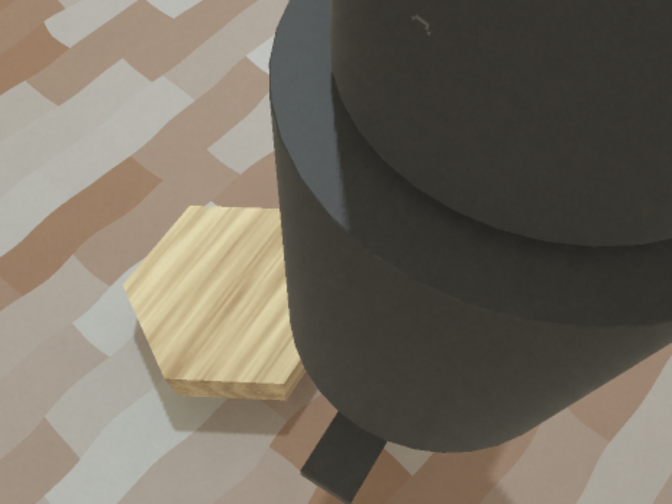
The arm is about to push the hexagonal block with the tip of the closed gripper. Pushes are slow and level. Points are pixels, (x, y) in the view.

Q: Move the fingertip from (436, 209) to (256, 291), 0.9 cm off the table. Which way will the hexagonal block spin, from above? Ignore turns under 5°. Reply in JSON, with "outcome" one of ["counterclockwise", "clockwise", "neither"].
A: {"outcome": "neither"}

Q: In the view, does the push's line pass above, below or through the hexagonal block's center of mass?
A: Through it

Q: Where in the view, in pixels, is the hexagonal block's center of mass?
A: (237, 301)

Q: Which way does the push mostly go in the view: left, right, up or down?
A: left
